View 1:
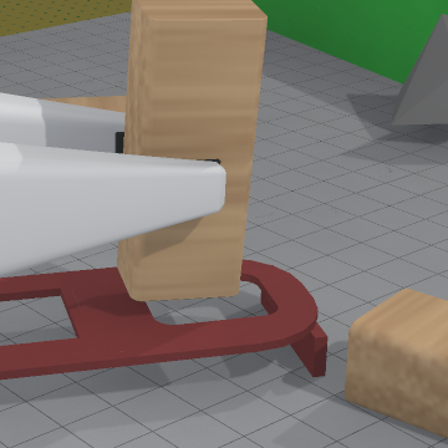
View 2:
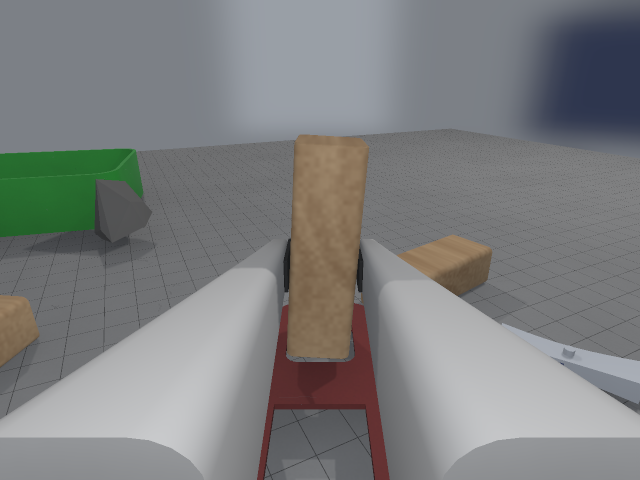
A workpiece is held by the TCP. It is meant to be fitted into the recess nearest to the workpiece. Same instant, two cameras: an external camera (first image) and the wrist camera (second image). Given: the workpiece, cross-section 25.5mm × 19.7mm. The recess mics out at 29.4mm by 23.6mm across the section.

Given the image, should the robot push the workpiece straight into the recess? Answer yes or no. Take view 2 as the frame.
No. Swing the workpiece's rear end 4° left and 3° to the near side, pivoting on its tip. Shift the workpiece 7 mm to the far side. Then slide it straight in.
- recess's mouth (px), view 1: (207, 297)
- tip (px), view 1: (176, 279)
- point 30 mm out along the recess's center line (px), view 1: (210, 177)
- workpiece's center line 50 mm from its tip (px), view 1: (193, 73)
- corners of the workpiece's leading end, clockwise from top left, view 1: (114, 262), (218, 257), (241, 296), (132, 302)
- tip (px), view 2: (318, 335)
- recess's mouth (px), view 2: (320, 335)
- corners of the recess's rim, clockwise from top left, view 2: (291, 312), (350, 312), (356, 362), (284, 362)
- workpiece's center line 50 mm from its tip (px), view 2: (327, 191)
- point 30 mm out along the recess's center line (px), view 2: (320, 260)
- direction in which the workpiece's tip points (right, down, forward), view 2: [-0.06, 0.94, 0.34]
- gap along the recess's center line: 5 mm
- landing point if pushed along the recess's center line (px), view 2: (318, 347)
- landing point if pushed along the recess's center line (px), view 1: (176, 299)

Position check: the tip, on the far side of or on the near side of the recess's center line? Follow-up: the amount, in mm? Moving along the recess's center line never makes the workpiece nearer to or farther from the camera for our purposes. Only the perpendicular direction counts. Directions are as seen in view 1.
near side, 1 mm

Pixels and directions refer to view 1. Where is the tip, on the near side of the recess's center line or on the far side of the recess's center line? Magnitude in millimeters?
near side, 1 mm

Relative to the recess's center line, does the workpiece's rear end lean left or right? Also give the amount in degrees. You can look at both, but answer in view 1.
right, 4°

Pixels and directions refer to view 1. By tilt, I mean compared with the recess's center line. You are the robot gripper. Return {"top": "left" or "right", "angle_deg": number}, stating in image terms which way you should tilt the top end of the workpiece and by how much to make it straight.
{"top": "left", "angle_deg": 4}
